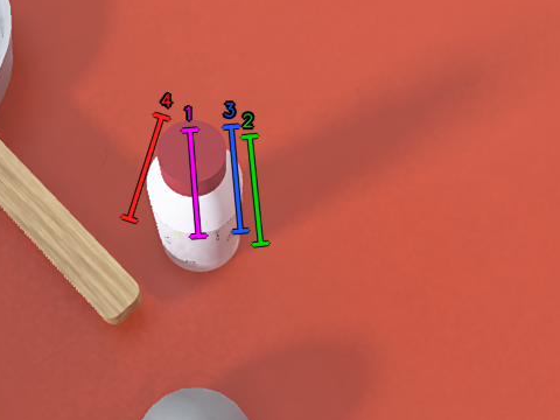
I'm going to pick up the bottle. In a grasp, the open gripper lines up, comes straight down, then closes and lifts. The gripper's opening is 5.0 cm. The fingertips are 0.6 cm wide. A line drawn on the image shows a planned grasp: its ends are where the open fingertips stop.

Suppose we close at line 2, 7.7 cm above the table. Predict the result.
The fingers miss it, and close on air.
